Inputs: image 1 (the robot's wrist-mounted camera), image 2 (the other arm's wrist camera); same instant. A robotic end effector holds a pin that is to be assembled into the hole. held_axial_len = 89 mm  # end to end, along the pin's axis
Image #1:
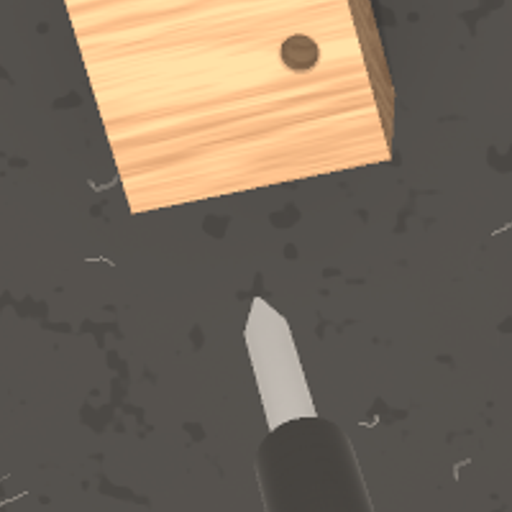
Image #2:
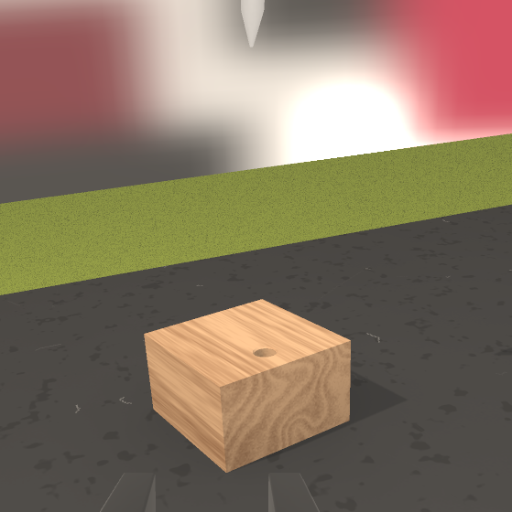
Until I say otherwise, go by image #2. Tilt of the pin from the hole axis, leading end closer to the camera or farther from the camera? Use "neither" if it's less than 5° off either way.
Farther
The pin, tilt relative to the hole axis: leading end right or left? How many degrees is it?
Left, 4°
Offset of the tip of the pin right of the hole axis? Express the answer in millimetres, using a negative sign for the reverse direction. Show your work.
Leading end at [251, 46], hole at [265, 351]
Gap along the axis ≈ 77.3 mm
Pushed straight in, it lands at [264, 352]
Its miss has a component of 0.5 px left
Scale that way ≈ 3.63 px/mm
Offset = 0.5 / 3.63 = 0.1 mm
Final answer: -0.1
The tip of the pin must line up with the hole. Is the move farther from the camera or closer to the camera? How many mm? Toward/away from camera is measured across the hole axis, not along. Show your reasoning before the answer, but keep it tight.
Image #2: leading end at [251, 46], hole at [265, 351]
Image #1: leading end at [257, 299], hole at [299, 53]
Let g be the gap along the axis, d the offset away from image #2's camera, and s the offset to the right in image #2
s ≈ -0.1 mm
In image #2 it looks 69.6 mm out along the axis: 0.9 g + 0.43 d = 69.6
In image #1 it looks 0.6 mm across the axis (right is positive): -0.99 d + 0.16 s = 0.6
Solving: g = 77.6 mm, d = -0.6 mm
Final answer: Farther, 0.6 mm
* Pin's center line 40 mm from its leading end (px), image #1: [314, 496]
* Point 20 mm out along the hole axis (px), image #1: [289, 104]
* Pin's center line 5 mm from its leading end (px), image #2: [252, 22]
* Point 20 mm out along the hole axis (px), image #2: [262, 283]
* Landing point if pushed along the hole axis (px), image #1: [302, 56]
